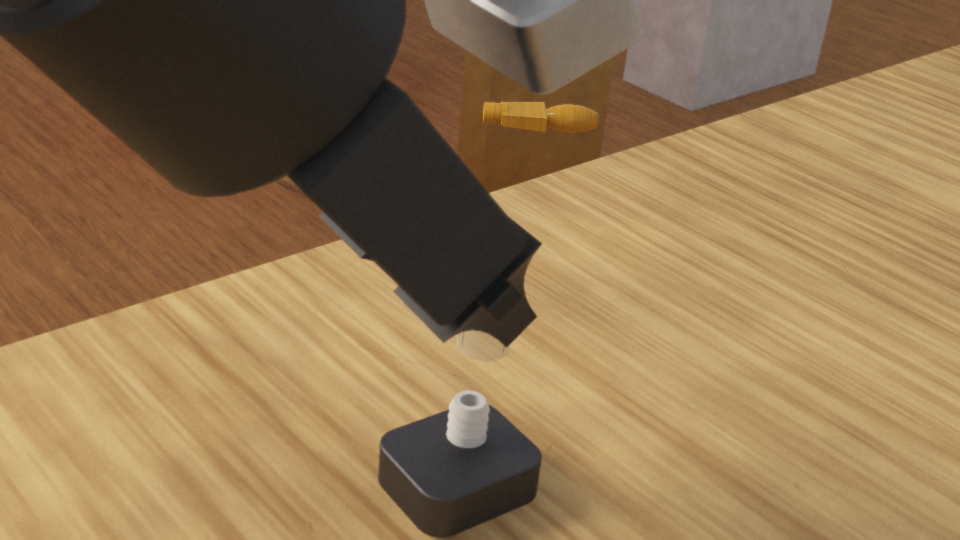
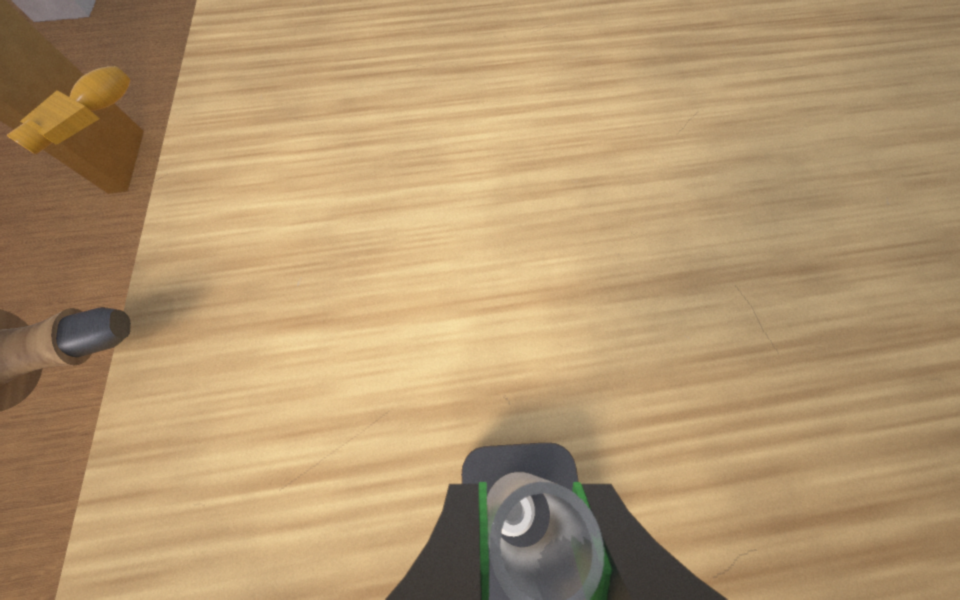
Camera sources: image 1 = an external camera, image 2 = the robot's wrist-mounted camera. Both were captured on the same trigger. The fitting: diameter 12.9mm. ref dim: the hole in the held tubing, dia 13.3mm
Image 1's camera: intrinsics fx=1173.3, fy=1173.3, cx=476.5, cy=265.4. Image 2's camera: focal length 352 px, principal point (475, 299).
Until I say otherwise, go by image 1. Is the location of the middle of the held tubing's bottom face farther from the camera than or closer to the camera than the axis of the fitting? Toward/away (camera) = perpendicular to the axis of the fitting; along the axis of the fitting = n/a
farther
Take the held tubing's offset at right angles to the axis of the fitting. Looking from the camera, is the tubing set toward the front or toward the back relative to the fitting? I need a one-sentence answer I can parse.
It is set toward the back.
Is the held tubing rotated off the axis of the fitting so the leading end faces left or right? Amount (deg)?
1° left
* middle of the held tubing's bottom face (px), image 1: (483, 346)
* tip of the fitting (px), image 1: (470, 400)
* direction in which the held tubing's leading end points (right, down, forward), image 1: [-0.10, 0.87, 0.49]
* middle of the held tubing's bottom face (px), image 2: (520, 512)
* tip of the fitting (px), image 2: (513, 511)
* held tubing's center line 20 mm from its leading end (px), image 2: (534, 529)
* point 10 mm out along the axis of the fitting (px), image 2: (517, 518)
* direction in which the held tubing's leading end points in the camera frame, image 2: [0.00, 0.40, 0.92]
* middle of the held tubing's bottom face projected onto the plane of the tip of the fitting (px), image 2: (512, 499)
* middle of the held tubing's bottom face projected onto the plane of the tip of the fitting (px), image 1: (477, 397)
